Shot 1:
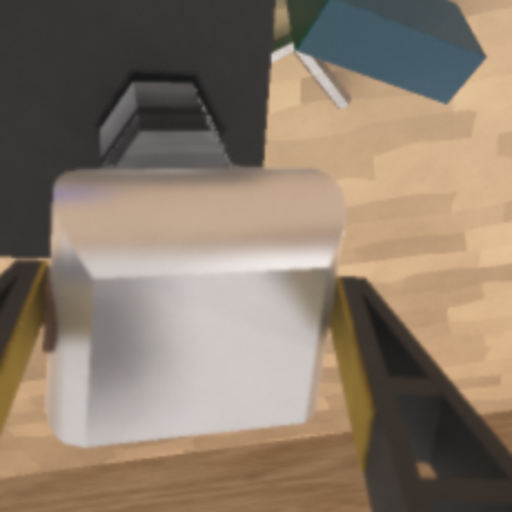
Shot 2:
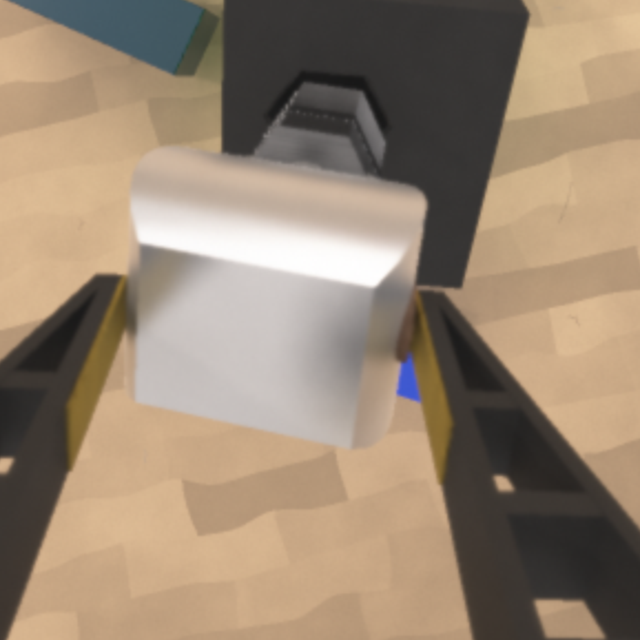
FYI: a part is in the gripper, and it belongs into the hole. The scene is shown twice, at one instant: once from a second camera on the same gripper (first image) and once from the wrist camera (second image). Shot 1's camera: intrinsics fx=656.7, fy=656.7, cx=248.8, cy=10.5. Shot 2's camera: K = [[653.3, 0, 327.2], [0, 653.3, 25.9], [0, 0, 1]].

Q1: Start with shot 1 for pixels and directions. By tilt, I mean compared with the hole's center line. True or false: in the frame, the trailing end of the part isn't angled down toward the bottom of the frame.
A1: False
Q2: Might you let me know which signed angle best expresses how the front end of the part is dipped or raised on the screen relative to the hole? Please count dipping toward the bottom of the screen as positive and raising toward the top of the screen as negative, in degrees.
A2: -12°
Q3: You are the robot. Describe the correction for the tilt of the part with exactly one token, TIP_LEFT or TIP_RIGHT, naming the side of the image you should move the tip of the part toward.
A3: TIP_RIGHT
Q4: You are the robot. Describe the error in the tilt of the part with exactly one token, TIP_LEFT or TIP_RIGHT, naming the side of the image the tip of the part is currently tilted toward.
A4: TIP_LEFT
